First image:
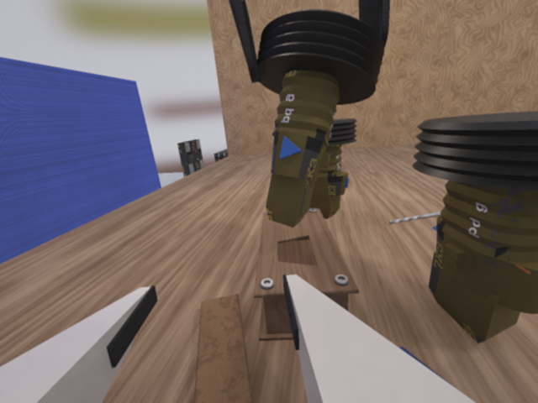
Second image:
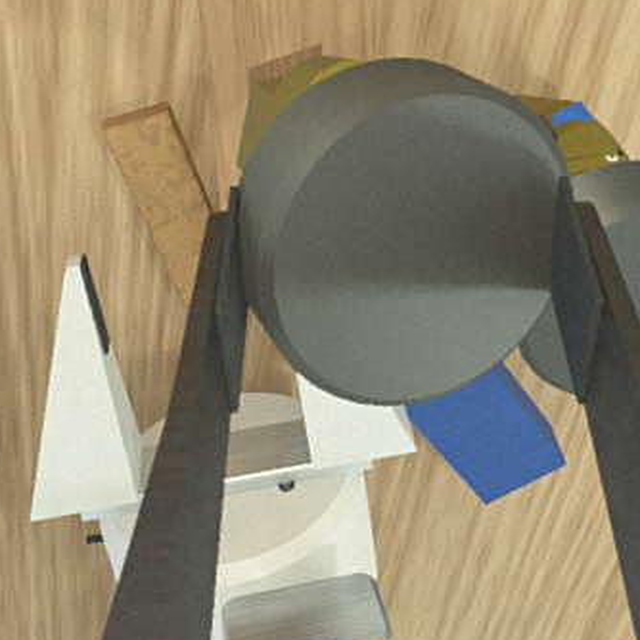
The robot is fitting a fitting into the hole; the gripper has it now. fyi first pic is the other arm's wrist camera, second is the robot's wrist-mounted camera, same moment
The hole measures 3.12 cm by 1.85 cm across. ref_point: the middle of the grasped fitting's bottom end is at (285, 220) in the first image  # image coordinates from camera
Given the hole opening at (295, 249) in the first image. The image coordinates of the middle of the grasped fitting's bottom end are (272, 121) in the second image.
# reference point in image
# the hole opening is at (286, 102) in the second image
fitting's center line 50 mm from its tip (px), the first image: (304, 124)
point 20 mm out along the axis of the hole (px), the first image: (293, 215)
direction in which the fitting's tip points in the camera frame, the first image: [-0.19, 0.97, 0.13]
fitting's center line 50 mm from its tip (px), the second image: (349, 186)
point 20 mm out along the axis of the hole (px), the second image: (292, 141)
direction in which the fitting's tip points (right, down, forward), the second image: [-0.37, -0.33, 0.87]
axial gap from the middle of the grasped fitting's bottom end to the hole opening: 15.6 mm
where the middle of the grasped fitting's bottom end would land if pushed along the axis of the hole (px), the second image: (269, 91)
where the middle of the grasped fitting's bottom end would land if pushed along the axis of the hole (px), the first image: (286, 247)
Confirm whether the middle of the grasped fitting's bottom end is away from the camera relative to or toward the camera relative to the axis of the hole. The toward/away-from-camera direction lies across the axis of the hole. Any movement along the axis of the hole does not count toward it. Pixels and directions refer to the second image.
toward
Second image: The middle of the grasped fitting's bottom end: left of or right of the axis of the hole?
left
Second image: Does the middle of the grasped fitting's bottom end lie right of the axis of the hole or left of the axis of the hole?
left
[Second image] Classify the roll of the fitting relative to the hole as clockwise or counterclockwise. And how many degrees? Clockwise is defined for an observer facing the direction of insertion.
clockwise, 17.2°
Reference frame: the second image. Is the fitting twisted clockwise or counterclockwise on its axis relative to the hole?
clockwise
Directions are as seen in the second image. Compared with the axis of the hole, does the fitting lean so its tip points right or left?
left
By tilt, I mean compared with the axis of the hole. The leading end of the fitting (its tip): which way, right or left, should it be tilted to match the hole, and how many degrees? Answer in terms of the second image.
Right, 15.8°
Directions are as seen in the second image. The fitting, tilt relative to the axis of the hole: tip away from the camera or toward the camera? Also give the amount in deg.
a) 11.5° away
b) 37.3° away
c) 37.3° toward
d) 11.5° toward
a
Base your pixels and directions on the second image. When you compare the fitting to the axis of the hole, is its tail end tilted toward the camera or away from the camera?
toward
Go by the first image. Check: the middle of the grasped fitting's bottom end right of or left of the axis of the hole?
left
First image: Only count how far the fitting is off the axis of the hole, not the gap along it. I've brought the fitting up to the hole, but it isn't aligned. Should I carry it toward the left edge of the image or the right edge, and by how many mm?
The right edge, 4.4 mm
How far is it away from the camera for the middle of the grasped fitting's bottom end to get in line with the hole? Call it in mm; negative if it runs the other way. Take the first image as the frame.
-3.3
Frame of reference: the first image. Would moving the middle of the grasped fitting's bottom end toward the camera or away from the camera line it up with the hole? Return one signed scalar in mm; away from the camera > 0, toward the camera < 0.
-3.3
